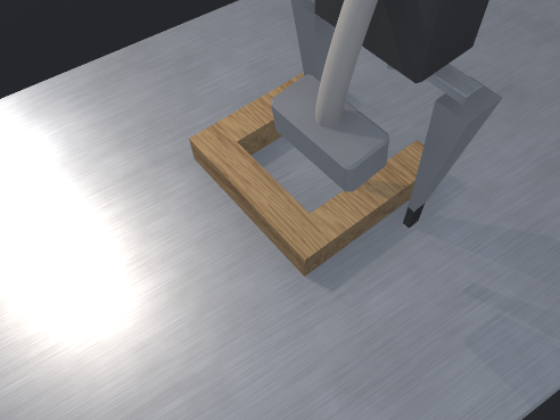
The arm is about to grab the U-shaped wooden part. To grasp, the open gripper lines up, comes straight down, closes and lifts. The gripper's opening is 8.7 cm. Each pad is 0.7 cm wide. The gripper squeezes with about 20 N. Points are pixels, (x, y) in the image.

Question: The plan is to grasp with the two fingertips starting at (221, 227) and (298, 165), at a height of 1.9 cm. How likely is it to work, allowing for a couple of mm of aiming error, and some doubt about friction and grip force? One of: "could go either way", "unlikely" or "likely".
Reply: likely
